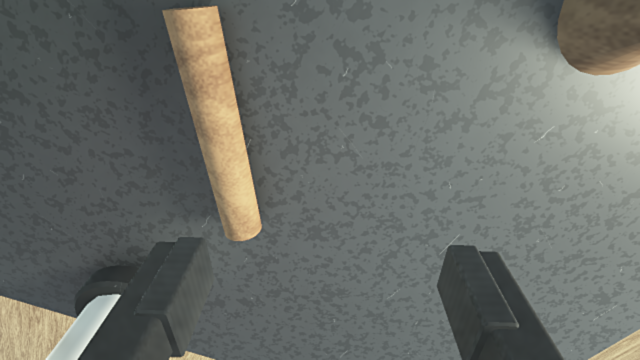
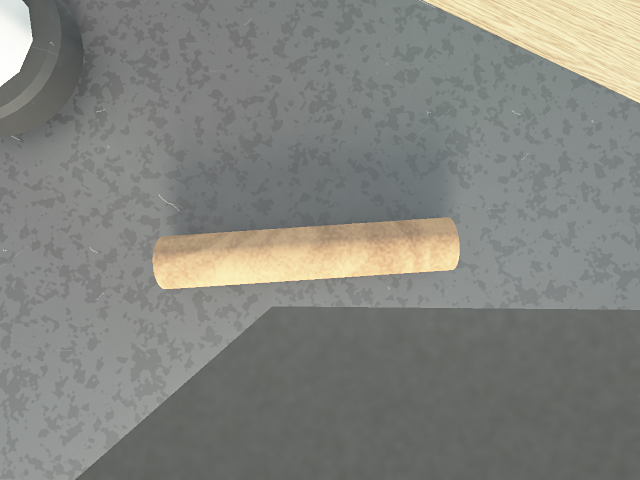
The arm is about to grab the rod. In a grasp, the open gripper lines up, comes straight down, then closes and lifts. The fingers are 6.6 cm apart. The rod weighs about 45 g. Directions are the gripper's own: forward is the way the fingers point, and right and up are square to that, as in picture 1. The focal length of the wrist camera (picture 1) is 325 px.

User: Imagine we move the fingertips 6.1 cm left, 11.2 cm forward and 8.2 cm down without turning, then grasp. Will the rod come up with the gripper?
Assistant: Yes

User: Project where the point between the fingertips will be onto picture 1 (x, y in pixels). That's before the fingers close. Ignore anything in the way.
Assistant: [241, 227]

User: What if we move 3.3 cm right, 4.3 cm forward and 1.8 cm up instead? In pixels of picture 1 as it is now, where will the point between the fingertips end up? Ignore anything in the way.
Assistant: [417, 144]

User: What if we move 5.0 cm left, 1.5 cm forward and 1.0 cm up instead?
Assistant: [167, 198]

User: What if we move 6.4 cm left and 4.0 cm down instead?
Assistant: [143, 338]
